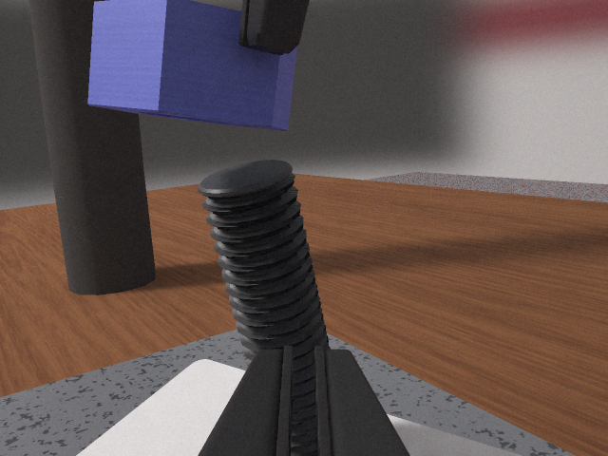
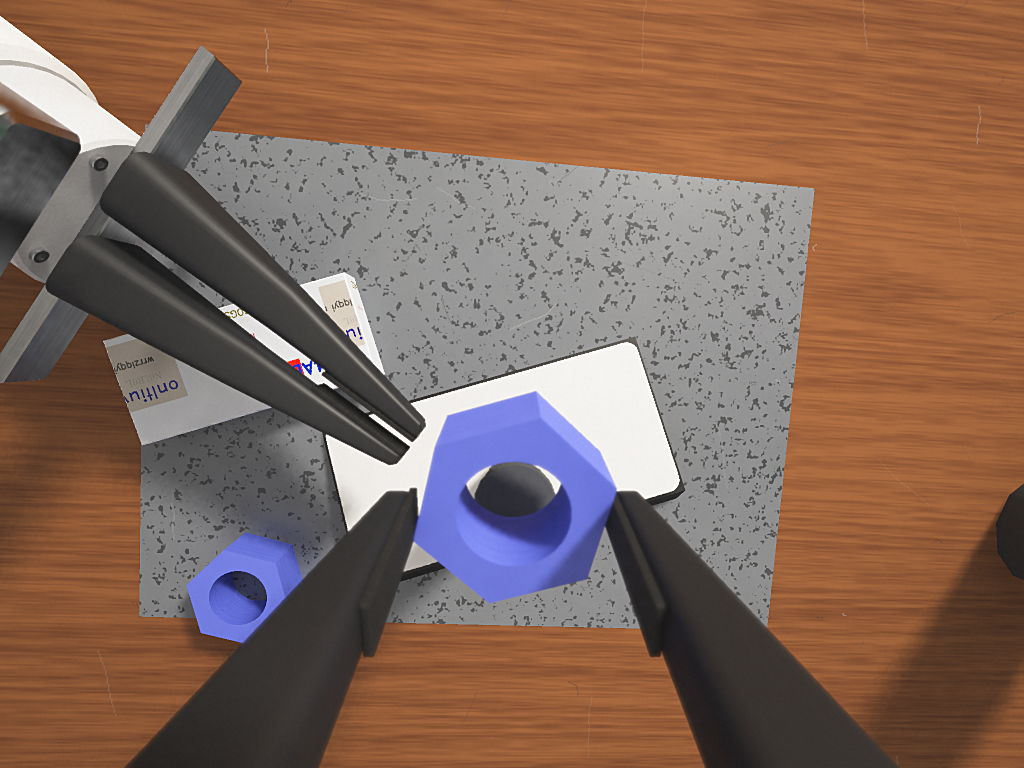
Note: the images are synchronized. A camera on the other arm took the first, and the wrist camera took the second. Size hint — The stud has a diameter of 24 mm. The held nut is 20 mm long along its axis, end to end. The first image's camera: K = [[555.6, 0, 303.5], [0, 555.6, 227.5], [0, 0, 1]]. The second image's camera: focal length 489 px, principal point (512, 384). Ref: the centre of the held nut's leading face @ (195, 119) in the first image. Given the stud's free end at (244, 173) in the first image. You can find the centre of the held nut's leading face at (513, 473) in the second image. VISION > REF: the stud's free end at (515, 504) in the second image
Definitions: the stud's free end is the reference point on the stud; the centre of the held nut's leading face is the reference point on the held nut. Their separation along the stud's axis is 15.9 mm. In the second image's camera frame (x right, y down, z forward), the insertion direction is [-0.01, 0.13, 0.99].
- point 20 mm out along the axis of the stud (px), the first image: (224, 90)
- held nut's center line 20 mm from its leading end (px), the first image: (203, 25)
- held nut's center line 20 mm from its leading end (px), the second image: (513, 514)
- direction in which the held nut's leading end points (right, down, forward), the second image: [0.00, -0.25, 0.97]
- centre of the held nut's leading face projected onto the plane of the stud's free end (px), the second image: (512, 470)
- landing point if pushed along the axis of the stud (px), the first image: (212, 186)
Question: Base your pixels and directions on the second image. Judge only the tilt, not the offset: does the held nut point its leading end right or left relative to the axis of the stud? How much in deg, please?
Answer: right, 0.6°
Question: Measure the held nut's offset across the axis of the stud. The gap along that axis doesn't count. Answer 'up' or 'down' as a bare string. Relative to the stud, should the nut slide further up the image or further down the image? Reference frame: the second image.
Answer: down
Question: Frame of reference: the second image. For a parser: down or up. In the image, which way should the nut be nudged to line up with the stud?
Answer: down
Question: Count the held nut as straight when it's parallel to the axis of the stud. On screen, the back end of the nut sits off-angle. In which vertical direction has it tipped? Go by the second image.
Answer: Down
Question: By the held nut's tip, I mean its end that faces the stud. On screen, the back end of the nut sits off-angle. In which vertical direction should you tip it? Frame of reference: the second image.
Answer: Up
